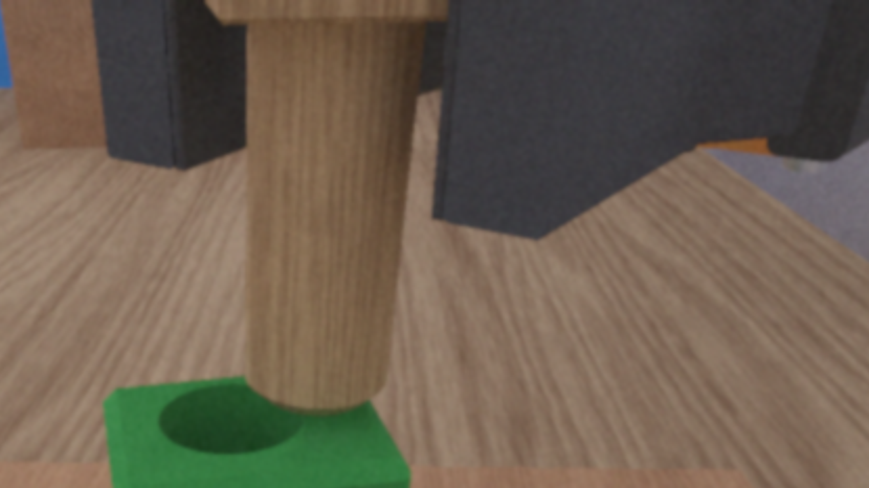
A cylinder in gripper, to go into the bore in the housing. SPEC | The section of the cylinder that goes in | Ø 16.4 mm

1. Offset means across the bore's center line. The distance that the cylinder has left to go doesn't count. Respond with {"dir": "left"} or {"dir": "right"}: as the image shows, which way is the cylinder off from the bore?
{"dir": "right"}

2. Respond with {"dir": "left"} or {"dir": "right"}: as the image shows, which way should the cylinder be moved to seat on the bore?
{"dir": "left"}

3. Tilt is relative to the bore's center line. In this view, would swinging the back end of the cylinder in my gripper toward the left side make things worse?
No

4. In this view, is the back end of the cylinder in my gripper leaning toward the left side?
No

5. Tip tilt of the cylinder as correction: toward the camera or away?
As correction, the tip should be tilted 2° toward the camera.

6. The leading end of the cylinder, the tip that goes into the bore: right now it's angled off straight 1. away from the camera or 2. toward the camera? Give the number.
1

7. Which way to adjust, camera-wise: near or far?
Near.

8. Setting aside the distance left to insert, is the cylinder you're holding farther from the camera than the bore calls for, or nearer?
Farther
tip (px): (314, 388)
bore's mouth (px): (231, 417)
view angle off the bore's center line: 62°
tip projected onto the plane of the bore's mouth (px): (314, 399)
